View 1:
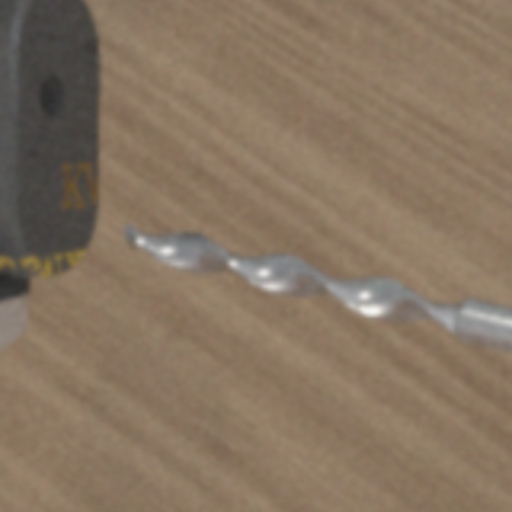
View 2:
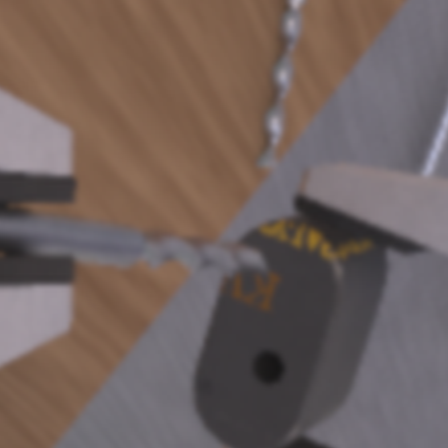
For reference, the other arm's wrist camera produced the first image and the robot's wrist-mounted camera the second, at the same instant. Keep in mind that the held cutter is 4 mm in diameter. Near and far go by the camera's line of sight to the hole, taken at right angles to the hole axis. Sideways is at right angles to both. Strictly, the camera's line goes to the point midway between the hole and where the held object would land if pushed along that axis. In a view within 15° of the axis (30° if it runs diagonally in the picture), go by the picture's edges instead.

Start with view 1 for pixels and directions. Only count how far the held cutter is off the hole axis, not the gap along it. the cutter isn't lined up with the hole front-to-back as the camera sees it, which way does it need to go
forward, toward the camera

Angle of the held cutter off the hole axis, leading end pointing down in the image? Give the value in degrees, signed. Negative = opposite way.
-11

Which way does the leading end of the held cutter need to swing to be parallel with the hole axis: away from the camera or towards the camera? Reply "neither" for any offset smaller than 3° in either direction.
neither

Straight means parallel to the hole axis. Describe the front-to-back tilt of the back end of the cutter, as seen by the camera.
Leaning away from the camera

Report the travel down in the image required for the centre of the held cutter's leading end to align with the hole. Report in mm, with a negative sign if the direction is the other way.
-13.8

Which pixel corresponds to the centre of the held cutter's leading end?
[130, 237]

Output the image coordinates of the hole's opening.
[52, 96]

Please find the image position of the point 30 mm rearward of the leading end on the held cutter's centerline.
[418, 307]

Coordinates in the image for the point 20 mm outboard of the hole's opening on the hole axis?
[235, 94]

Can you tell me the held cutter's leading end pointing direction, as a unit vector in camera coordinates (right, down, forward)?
[-0.94, -0.19, 0.30]

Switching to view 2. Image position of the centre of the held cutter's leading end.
[258, 263]

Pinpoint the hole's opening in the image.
[268, 367]

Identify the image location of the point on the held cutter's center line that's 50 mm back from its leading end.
[42, 234]

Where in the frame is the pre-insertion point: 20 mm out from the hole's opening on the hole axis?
[196, 403]

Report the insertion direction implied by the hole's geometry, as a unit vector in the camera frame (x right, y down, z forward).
[0.26, -0.15, 0.95]

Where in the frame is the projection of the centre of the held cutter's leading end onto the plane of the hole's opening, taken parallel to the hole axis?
[283, 255]

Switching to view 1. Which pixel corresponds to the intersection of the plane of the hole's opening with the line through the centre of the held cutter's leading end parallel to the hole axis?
[65, 235]

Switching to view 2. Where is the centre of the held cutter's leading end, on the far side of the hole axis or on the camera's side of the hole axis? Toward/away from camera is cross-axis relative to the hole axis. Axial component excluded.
Camera's side

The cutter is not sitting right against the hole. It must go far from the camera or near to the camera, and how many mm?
Far from the camera, by 7.6 mm.

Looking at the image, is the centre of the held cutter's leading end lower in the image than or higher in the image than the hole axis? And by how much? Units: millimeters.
Higher, 11.8 mm

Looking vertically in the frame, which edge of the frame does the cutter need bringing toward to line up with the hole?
The bottom edge
